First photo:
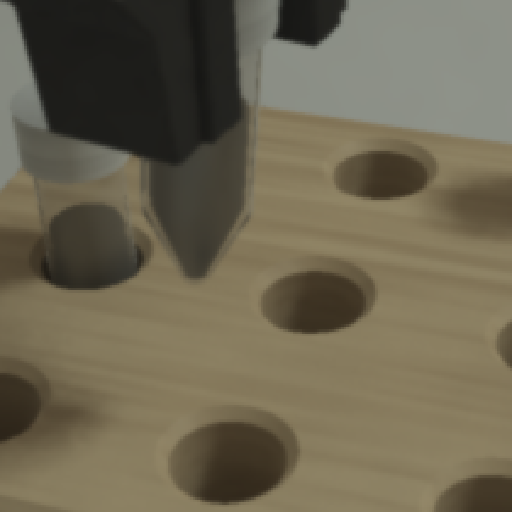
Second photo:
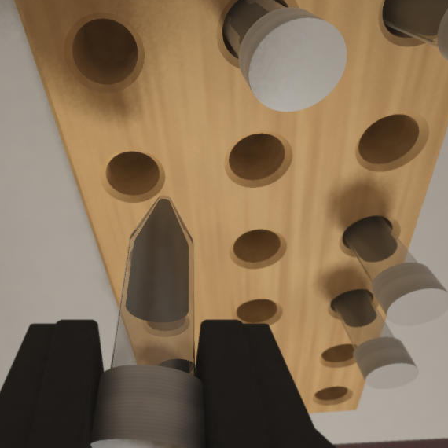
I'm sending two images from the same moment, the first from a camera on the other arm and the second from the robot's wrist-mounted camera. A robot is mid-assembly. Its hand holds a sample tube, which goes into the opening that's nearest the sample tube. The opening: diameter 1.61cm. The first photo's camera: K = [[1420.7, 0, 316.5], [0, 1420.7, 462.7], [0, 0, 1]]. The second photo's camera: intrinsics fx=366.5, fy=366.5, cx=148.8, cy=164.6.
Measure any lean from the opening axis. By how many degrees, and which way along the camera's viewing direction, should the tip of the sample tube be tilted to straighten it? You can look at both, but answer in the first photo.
8.9° toward the camera

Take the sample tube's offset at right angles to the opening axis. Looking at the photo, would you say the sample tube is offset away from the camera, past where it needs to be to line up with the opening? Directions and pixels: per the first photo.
Yes

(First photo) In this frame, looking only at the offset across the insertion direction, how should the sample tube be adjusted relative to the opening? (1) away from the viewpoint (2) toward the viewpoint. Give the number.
2

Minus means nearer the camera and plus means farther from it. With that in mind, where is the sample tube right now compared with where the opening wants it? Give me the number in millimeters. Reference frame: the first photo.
+11.6 mm

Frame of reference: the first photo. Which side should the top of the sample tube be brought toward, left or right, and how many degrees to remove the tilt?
Left, 5.0°

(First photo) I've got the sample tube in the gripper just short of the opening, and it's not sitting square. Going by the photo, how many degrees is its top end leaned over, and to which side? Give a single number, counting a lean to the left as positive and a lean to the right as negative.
-5.0°

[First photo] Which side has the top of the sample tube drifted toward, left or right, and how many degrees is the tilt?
Right, 5.0°

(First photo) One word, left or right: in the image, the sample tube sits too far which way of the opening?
left

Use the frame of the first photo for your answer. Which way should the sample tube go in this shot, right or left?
It should go right.
